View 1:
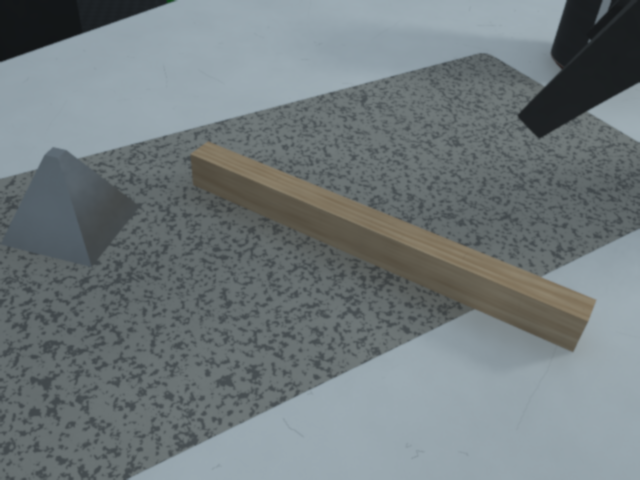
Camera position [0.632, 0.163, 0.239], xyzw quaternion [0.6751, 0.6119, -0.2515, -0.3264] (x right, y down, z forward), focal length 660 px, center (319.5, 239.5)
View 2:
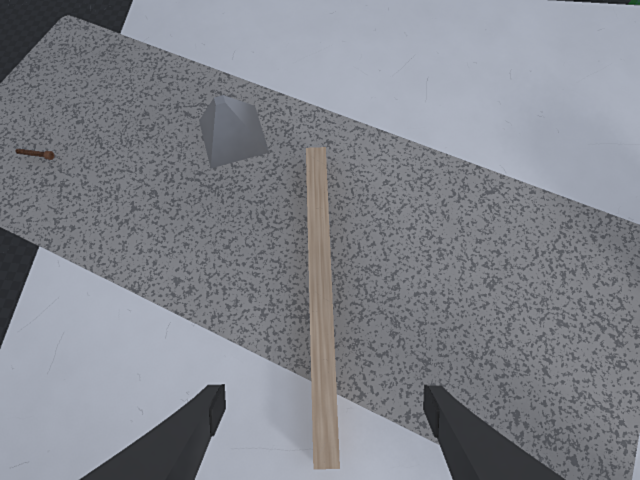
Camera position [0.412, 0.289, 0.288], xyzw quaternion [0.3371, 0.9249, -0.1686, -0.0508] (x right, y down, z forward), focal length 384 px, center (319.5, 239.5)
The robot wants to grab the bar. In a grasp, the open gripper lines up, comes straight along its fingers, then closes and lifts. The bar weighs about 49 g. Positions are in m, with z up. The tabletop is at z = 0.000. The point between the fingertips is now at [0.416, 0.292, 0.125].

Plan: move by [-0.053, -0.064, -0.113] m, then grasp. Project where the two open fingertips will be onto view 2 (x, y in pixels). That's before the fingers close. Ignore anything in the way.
[273, 270] and [377, 270]

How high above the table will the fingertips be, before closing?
0.012 m

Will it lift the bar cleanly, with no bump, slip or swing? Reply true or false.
true

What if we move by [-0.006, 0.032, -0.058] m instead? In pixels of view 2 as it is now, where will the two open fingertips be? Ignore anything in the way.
[298, 434] and [449, 435]

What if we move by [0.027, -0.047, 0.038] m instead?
[46, 337] and [286, 337]

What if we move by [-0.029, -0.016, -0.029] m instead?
[269, 326] and [428, 326]

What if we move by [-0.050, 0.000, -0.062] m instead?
[323, 332] and [459, 332]
